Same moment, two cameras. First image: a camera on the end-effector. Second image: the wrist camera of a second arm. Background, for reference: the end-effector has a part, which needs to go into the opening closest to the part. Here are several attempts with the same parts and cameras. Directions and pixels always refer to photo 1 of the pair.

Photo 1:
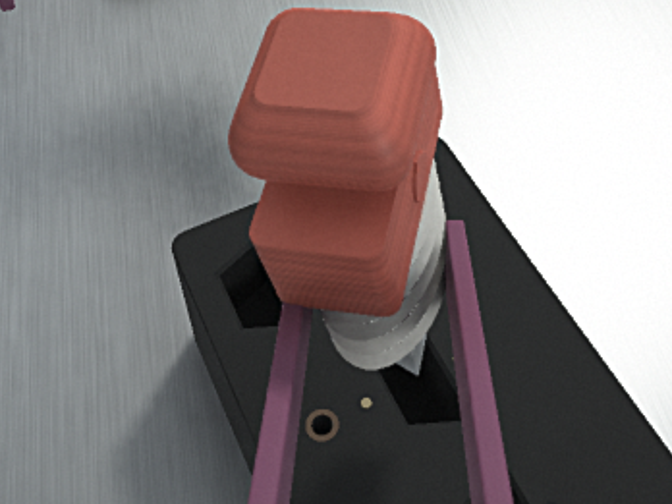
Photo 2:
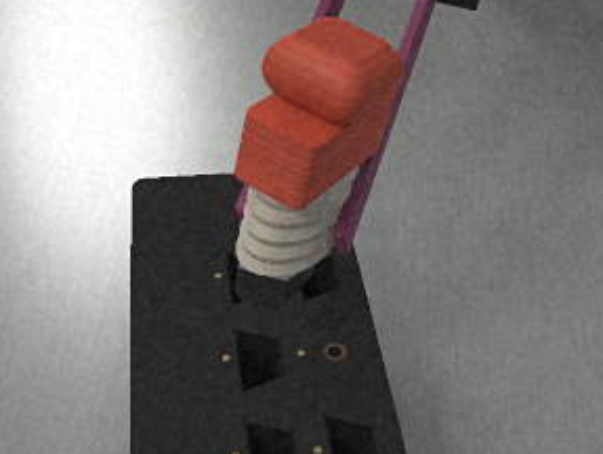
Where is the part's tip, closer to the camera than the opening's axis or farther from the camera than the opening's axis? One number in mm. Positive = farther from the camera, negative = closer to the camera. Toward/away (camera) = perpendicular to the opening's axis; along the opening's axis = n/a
-1
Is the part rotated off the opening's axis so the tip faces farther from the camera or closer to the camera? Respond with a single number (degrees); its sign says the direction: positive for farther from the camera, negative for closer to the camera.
4.3
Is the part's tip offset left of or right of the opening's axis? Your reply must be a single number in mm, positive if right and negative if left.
-3

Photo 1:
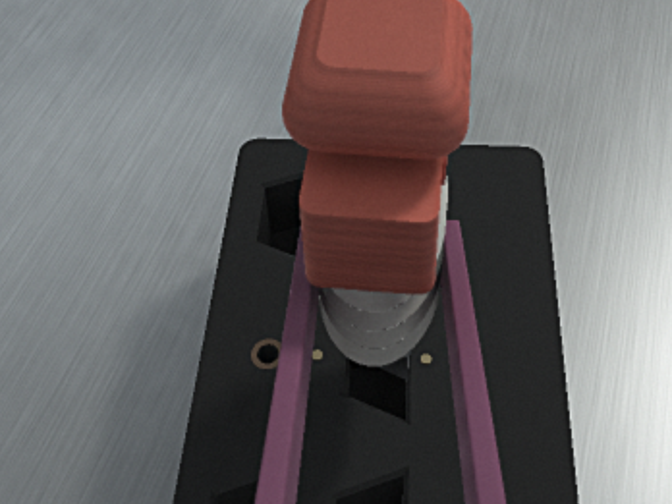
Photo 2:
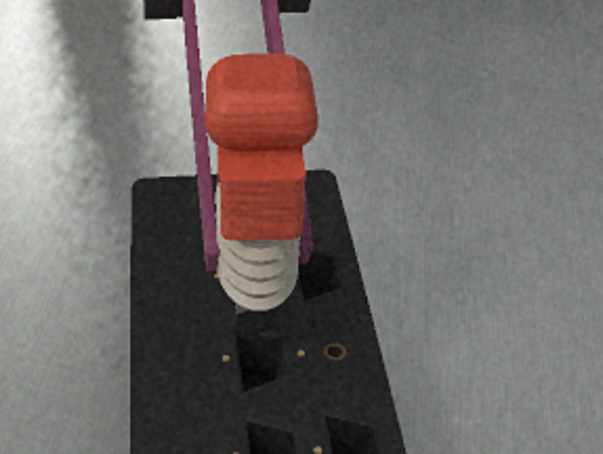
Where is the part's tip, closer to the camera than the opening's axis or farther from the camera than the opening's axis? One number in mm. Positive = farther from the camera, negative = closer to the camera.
-2
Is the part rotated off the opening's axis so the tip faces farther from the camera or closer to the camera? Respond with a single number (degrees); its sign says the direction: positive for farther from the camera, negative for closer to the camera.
0.0
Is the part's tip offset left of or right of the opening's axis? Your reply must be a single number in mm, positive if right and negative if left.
1

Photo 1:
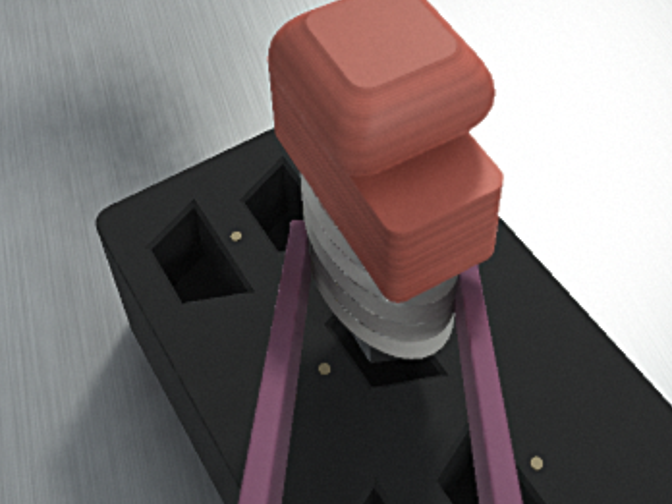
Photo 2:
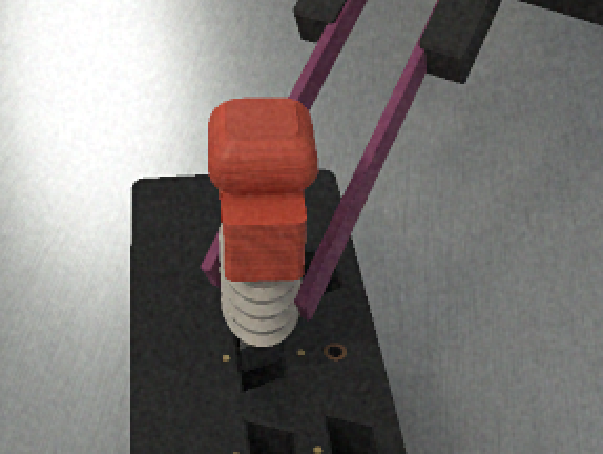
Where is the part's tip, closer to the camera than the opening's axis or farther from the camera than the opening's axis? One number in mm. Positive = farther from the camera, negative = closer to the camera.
0
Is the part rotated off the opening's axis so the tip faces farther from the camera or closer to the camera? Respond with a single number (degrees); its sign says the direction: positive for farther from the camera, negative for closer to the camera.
-0.3
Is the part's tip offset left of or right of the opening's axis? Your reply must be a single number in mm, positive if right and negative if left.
0

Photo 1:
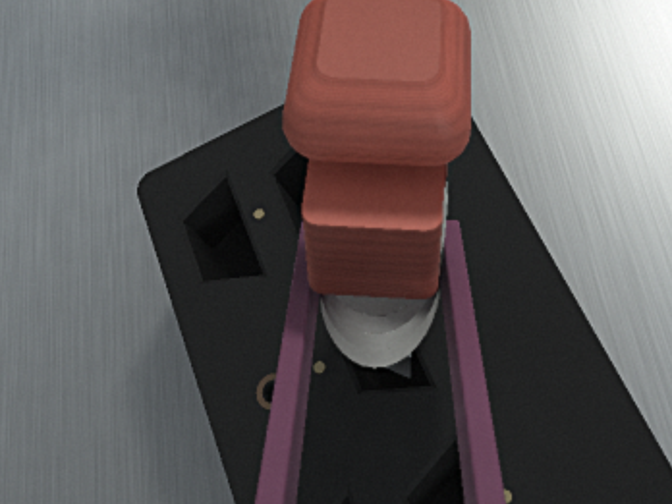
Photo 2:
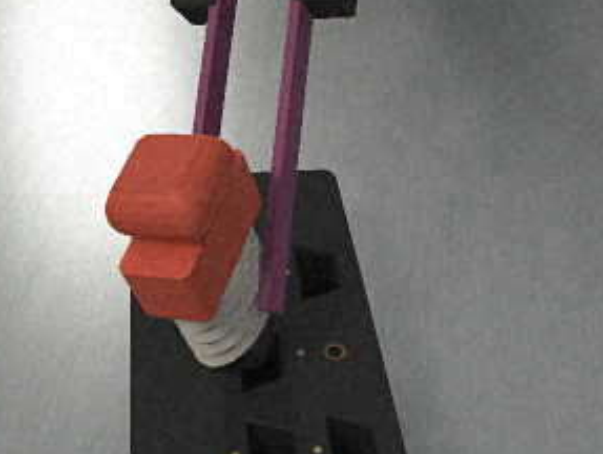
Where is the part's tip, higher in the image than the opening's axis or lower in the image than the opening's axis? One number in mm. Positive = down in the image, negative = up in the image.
-1
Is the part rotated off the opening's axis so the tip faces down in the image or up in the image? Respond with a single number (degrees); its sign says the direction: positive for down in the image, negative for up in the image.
14.1
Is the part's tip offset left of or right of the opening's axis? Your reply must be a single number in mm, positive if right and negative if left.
2
